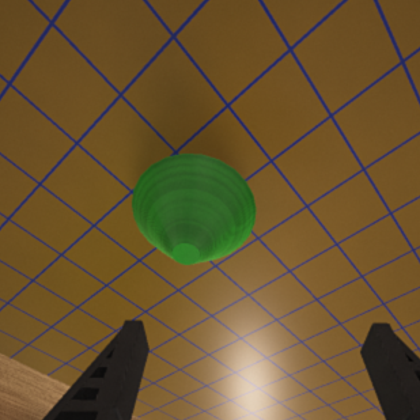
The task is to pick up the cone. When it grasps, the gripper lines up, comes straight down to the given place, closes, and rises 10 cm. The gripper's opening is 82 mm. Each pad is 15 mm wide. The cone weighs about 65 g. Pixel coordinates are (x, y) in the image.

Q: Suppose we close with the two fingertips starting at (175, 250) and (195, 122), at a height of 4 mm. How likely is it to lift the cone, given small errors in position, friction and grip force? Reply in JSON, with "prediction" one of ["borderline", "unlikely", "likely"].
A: {"prediction": "unlikely"}
